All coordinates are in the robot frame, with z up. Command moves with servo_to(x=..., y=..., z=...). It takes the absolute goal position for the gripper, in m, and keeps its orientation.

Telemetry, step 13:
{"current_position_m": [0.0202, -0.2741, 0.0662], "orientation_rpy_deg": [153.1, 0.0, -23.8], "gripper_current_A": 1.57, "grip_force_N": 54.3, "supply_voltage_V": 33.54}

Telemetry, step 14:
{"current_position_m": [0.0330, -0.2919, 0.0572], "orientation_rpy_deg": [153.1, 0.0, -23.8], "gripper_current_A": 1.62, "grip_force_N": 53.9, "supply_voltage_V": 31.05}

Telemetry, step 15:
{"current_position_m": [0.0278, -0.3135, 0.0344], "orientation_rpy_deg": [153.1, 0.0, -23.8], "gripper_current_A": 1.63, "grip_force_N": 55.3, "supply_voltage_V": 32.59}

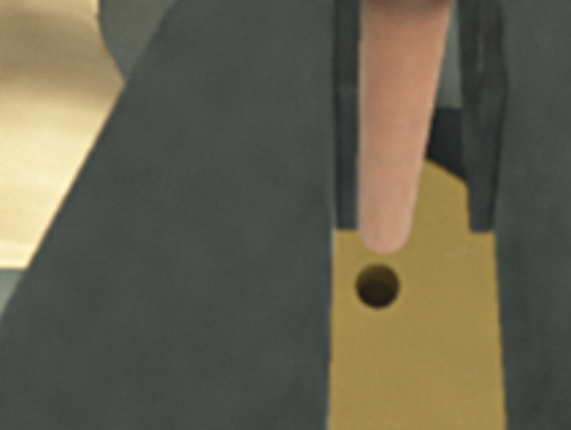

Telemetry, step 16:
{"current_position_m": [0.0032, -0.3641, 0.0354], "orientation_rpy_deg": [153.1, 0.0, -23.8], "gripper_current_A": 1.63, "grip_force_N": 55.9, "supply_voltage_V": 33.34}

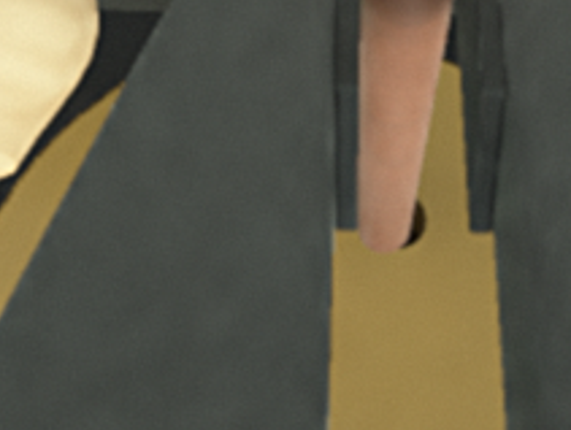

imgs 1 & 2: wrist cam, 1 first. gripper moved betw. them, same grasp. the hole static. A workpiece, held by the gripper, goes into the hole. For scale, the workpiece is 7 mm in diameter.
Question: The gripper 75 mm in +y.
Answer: servo_to(x=0.0032, y=-0.2891, z=0.0354)
